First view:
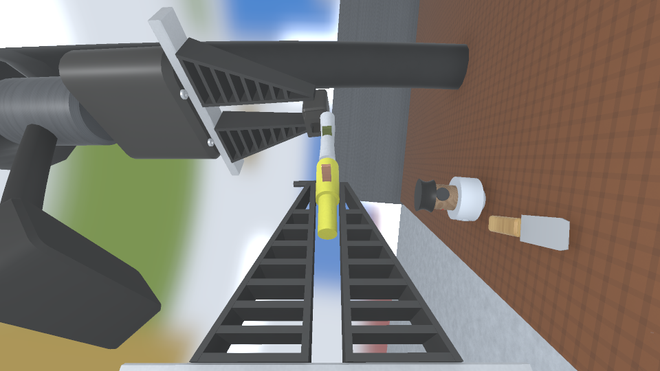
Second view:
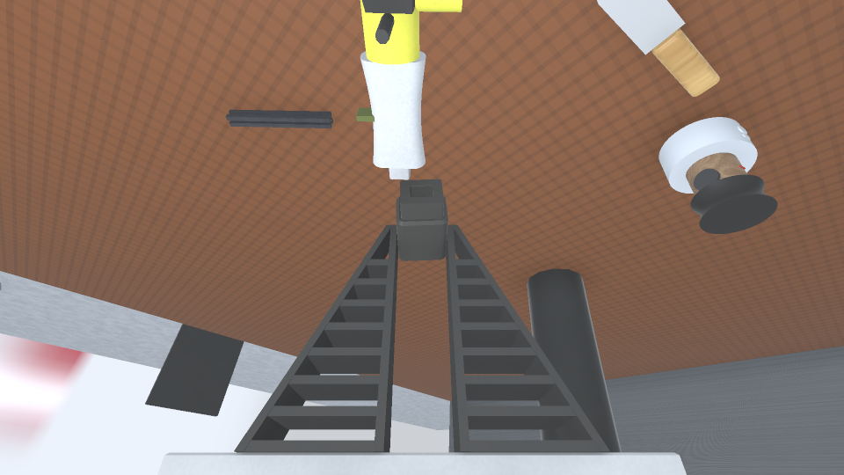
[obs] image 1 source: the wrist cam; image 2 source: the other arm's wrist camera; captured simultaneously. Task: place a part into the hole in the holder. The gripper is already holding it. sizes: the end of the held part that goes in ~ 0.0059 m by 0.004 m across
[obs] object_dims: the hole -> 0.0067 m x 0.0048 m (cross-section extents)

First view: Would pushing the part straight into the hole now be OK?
Not yet. Roll the part 5 degrees anticlockwise, as seen from its rear end. Shift the part 6 mm to the left and 7 mm away from the viewer. Then guide it straight in.
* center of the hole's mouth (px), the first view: (315, 127)
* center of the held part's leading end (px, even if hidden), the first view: (327, 117)
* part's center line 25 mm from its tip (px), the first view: (327, 152)
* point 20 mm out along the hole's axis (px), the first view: (314, 155)
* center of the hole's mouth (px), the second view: (421, 191)
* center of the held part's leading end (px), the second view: (400, 175)
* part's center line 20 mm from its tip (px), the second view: (396, 112)
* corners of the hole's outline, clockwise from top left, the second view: (409, 186), (432, 185), (433, 196), (409, 197)
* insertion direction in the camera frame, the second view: [0.00, 0.67, 0.74]
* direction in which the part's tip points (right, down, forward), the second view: [0.00, 0.67, 0.74]
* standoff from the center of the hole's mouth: 0 mm
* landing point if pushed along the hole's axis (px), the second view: (400, 175)
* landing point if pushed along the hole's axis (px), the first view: (327, 117)
